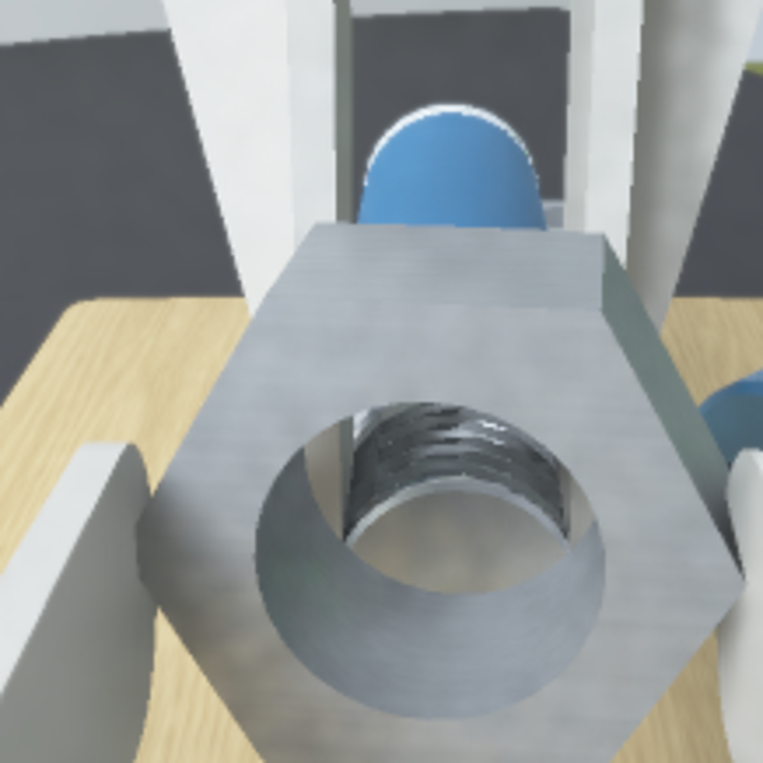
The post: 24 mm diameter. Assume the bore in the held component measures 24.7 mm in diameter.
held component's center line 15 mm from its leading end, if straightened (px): [457, 534]
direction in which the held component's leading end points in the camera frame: [0.11, -0.44, 0.89]
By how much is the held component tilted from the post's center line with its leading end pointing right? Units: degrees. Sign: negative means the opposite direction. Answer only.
6
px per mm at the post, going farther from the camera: 9.8
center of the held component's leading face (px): [456, 457]
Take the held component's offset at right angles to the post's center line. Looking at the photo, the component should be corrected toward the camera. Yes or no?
No
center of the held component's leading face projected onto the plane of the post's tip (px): [455, 407]
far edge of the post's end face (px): [457, 702]
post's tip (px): [456, 599]
